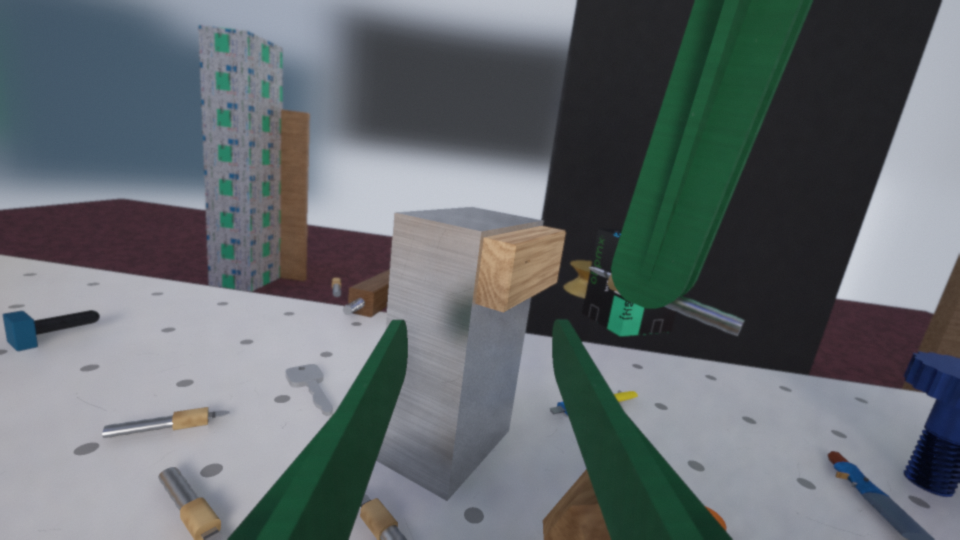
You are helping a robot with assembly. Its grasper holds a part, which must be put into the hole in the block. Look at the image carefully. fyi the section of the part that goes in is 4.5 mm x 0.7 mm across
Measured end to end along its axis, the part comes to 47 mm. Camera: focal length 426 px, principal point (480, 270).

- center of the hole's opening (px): (527, 261)
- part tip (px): (589, 268)
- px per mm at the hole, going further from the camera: 1.0
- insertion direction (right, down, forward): [-0.86, -0.23, 0.45]
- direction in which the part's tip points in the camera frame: [-0.75, -0.36, 0.56]
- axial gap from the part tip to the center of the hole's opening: 23.8 mm
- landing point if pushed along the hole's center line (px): (525, 253)
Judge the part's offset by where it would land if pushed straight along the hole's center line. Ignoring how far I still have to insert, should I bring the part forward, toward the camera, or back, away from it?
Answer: I should bring it back.
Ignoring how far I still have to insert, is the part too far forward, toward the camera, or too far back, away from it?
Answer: It's too far forward.
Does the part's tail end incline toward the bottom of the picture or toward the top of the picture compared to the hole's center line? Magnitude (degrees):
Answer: down, 8.3°
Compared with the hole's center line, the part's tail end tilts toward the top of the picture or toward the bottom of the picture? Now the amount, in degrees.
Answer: down, 8.3°
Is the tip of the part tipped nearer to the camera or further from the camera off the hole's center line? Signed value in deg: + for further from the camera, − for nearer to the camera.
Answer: 8.1
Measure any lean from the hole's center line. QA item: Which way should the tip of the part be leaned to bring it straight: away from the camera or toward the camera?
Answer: The tip should be leaned 8.1° toward the camera.
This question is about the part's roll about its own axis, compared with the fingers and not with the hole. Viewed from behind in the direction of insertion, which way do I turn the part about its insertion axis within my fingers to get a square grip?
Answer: Anticlockwise
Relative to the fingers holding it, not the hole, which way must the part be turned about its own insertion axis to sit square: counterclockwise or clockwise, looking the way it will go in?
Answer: Counterclockwise
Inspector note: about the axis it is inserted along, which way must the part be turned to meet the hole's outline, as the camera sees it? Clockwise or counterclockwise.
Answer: counterclockwise
